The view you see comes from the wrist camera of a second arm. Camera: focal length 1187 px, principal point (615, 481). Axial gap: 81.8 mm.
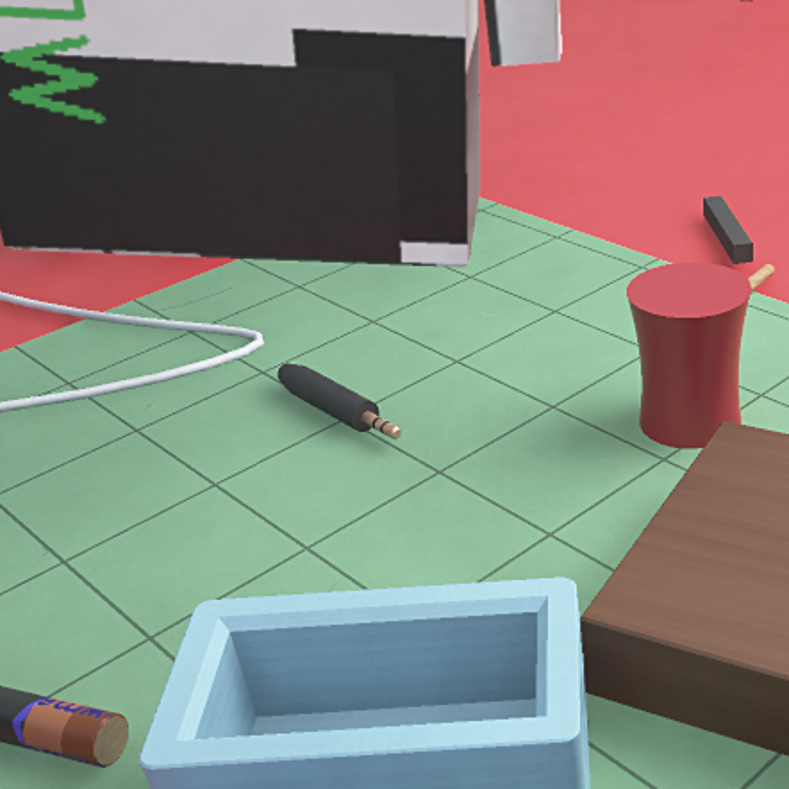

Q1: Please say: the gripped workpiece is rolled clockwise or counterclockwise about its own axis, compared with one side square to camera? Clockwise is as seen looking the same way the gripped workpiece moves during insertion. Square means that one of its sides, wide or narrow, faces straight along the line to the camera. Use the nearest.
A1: clockwise

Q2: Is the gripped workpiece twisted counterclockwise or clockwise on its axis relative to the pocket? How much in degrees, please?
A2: 0 degrees

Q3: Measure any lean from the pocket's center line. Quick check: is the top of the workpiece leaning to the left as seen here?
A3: No.

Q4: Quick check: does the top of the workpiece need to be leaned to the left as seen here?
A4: Yes.

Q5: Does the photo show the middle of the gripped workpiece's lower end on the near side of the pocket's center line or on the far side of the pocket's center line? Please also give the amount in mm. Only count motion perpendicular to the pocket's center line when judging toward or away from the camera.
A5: near side, 2.2 mm

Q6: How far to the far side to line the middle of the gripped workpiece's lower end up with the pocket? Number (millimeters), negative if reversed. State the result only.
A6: 2.2
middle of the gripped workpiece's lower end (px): (261, 221)
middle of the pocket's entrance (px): (373, 663)
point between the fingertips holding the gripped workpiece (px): (254, 77)
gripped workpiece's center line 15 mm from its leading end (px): (248, 105)
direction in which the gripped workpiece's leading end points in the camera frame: [-0.06, 0.82, 0.57]
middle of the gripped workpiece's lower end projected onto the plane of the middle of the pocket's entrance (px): (366, 674)
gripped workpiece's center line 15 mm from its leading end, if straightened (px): (234, 106)
